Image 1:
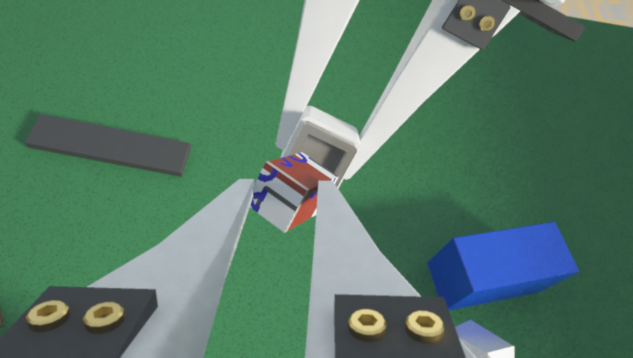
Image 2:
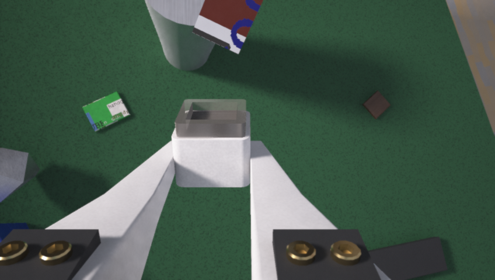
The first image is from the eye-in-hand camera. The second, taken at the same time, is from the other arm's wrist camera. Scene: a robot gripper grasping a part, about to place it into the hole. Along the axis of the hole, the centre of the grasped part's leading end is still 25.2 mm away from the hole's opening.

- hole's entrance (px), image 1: (318, 161)
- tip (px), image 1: (310, 182)
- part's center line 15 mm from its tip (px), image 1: (290, 191)
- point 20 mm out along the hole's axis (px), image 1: (317, 180)
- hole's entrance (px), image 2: (212, 110)
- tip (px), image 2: (217, 38)
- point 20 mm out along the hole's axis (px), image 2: (210, 54)
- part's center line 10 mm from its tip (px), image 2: (229, 9)
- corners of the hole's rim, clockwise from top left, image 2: (192, 102), (237, 102), (236, 119), (185, 119)
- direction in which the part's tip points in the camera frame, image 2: [-0.43, 0.81, 0.40]
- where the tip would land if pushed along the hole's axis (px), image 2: (220, 110)
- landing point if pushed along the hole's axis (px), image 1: (312, 158)

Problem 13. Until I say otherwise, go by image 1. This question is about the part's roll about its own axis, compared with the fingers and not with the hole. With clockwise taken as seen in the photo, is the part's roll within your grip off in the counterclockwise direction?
No

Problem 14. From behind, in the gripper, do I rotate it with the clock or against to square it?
against

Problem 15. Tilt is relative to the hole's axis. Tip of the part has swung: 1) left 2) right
2

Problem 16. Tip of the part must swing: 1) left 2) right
1

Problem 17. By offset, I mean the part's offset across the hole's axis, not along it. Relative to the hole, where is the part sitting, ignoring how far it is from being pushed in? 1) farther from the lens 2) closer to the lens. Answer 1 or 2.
2

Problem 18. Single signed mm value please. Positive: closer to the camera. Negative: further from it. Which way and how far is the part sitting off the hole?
1

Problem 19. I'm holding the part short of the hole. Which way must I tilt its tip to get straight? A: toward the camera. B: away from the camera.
A

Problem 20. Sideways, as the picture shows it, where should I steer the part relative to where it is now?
Further right

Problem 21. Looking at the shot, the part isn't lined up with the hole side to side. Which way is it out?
Left

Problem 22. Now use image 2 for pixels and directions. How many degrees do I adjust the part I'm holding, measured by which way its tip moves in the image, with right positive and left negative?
25°

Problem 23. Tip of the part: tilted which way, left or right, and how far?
25° to the left
